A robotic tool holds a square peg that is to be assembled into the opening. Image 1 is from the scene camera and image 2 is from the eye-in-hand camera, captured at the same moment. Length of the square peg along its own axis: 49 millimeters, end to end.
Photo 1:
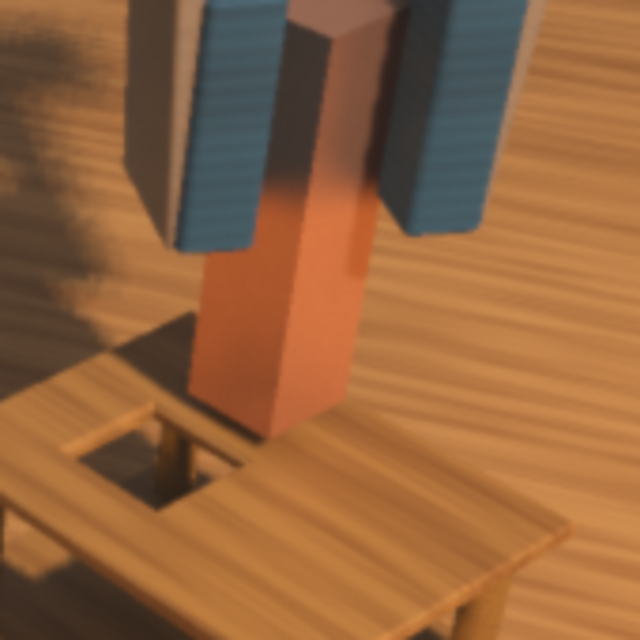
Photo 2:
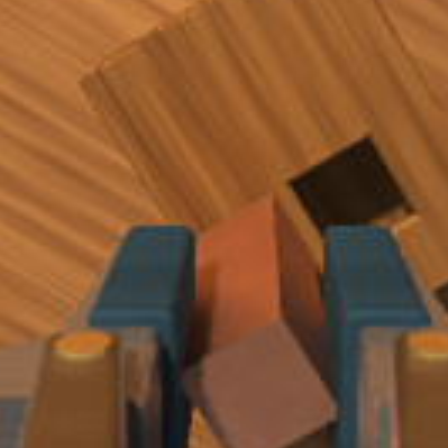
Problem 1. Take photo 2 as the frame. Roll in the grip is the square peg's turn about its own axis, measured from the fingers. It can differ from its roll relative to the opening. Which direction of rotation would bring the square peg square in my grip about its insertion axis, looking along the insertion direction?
Clockwise
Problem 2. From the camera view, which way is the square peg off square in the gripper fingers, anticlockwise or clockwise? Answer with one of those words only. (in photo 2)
anticlockwise
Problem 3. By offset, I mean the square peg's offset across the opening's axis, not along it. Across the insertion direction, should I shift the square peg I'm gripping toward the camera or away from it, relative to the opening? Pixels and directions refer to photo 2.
I should shift it toward the camera.
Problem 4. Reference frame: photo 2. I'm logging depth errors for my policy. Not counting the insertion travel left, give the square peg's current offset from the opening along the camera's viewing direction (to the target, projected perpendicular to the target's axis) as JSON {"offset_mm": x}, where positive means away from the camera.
{"offset_mm": 4.3}
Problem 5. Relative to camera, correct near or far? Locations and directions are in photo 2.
Near
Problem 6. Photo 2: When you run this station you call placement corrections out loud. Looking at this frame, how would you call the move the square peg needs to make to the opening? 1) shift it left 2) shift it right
2
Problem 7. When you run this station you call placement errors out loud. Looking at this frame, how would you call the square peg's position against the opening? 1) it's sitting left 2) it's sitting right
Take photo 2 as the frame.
1
